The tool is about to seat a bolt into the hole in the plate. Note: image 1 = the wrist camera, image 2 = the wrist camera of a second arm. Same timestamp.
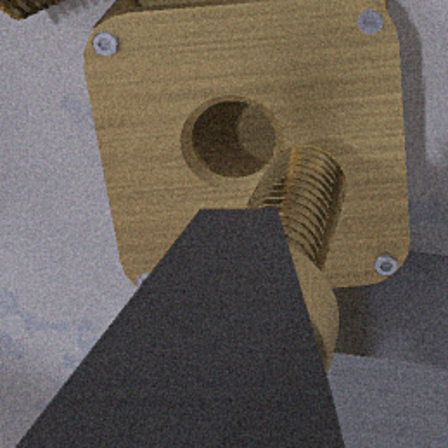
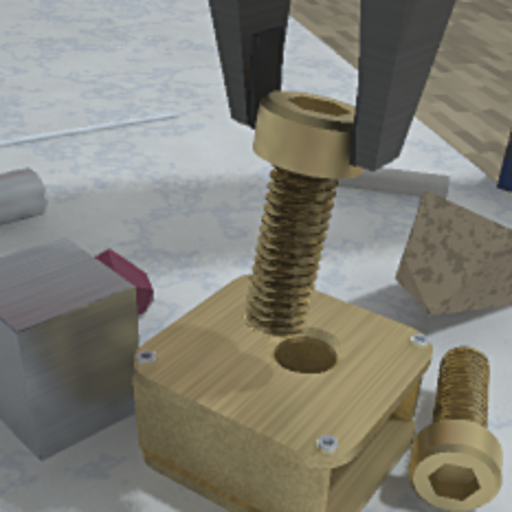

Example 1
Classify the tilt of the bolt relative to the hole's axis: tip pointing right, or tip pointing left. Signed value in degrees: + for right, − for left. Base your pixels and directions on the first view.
+10

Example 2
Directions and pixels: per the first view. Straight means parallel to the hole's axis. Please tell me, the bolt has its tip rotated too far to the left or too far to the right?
Too far to the right.

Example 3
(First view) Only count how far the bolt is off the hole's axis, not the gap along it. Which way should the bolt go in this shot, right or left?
It should go left.

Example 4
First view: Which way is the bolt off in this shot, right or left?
It's off to the right.

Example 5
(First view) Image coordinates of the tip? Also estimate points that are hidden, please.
(306, 181)

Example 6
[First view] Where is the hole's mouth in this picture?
(232, 144)

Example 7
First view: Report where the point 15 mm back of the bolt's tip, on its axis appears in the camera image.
(290, 220)

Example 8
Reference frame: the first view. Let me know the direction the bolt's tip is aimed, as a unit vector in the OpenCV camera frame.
[0.17, -0.30, 0.94]

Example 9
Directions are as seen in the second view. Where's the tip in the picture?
(274, 324)

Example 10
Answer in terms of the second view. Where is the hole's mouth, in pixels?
(306, 349)

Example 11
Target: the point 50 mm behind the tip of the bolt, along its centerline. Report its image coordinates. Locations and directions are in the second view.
(316, 120)

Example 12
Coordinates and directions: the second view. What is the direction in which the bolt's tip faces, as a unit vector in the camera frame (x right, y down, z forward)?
[-0.20, 0.83, 0.52]

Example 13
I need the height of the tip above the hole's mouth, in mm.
16 mm

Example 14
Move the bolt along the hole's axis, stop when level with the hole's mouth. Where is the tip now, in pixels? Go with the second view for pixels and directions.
(271, 375)

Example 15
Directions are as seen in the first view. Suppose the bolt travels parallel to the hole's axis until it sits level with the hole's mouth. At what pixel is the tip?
(307, 144)
